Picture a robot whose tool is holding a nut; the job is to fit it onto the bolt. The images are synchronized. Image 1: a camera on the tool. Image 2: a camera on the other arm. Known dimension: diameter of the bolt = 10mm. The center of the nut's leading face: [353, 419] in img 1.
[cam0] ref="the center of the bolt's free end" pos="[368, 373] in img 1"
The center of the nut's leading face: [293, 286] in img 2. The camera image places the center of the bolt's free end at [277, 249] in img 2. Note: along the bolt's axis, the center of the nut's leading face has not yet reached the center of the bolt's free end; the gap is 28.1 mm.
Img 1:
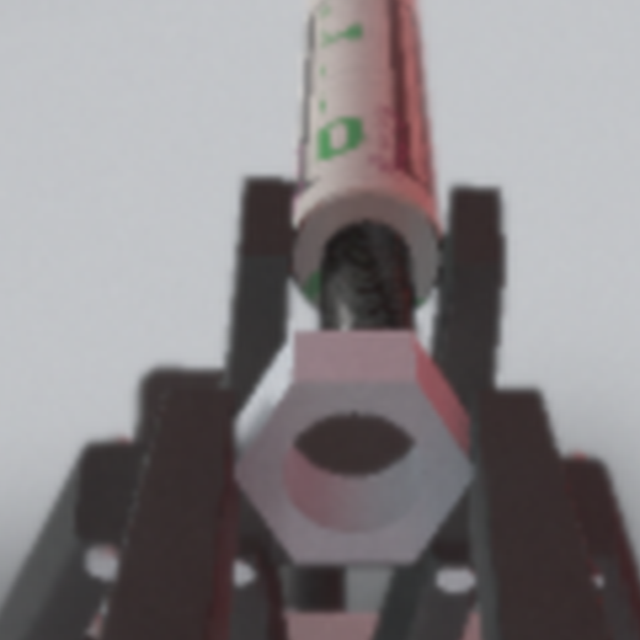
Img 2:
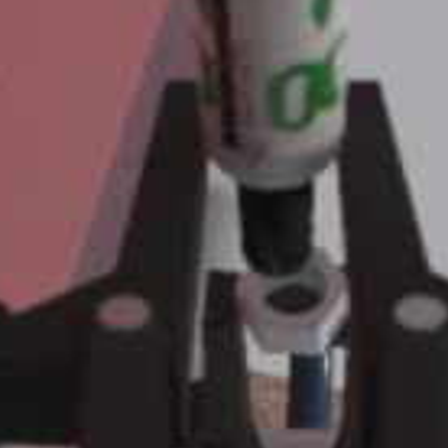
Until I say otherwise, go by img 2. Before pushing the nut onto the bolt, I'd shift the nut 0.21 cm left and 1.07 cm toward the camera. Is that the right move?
Yes. It's already straight, so go ahead.
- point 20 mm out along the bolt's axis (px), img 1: [369, 482]
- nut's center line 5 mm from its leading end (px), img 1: [353, 450]
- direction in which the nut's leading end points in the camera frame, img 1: [-0.01, -0.34, 0.94]
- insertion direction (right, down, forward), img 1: [-0.01, -0.34, 0.94]
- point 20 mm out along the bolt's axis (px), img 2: [279, 320]
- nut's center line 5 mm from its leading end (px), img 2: [293, 301]
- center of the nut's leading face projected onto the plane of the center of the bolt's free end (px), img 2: [291, 185]
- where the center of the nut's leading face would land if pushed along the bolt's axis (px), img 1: [353, 270]
